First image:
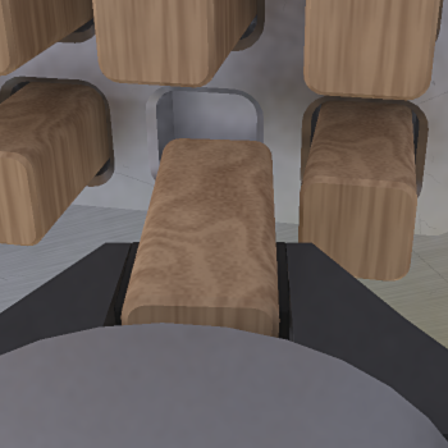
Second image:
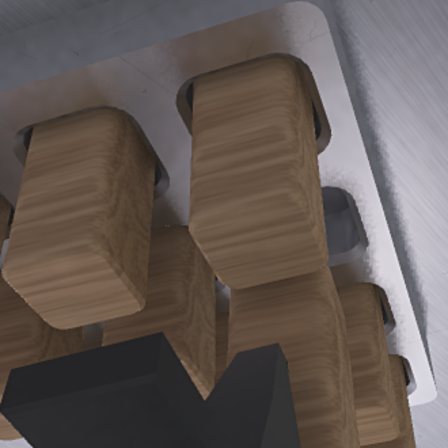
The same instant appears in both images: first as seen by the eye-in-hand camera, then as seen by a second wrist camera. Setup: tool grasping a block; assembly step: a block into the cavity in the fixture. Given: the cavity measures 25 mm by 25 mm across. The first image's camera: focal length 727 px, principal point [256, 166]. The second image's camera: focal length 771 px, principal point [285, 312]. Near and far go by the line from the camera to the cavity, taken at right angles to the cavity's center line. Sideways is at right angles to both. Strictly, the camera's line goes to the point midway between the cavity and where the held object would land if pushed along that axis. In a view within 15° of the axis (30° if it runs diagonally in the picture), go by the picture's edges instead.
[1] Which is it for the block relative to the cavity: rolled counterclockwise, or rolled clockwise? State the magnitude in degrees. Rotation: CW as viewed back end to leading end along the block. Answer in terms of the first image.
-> 2.0° clockwise
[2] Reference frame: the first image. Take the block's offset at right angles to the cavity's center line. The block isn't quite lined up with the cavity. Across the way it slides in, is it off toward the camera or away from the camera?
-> toward
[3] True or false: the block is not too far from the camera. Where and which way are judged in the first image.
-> True
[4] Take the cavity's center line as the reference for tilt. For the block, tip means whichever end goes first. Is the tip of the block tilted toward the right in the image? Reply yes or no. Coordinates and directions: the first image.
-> no
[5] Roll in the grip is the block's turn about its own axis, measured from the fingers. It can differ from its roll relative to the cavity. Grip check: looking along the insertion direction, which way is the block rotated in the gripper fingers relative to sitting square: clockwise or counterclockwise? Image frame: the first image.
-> Clockwise
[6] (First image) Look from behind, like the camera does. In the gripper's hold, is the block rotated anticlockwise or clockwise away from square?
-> It's rotated clockwise by 2.0 degrees.
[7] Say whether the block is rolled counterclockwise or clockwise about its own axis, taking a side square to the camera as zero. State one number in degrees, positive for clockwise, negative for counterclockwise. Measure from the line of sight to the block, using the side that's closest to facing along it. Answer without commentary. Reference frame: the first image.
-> -4.3
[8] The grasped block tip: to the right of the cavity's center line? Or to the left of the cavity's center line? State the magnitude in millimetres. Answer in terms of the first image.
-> 6.8 mm right
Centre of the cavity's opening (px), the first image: [204, 143]
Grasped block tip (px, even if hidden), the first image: [217, 185]
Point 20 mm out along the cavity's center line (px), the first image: [183, 180]
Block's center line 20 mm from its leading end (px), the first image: [212, 238]
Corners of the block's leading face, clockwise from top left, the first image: [167, 140], [267, 143], [263, 228], [169, 225]
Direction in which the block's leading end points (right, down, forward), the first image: [0.00, -0.46, 0.89]
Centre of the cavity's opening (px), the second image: [305, 234]
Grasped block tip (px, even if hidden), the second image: [288, 301]
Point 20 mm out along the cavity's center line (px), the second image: [310, 297]
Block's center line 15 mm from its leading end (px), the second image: [290, 351]
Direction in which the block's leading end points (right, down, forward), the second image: [-0.03, -0.69, 0.72]
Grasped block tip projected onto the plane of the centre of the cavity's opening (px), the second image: [283, 213]
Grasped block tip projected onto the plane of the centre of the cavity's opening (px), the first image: [241, 135]
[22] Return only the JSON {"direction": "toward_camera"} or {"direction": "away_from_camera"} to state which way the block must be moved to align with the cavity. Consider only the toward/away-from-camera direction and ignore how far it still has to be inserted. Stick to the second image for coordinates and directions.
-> {"direction": "away_from_camera"}
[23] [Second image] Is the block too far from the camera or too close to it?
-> Too close to the camera, by 8.1 mm.
